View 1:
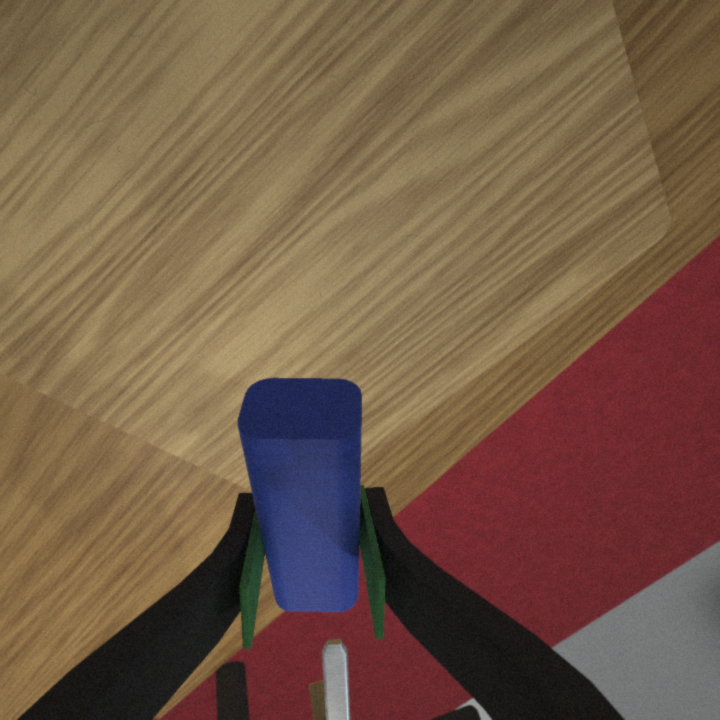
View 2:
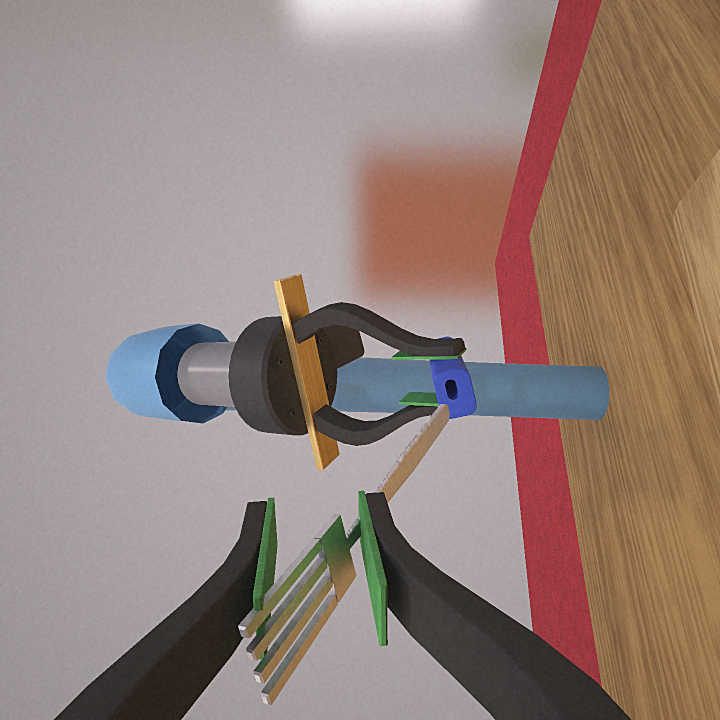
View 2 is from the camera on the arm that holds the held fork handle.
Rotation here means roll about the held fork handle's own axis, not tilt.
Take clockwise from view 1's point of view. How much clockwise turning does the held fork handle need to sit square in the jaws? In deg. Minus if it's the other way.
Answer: -13.9
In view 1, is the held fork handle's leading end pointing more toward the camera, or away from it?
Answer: toward
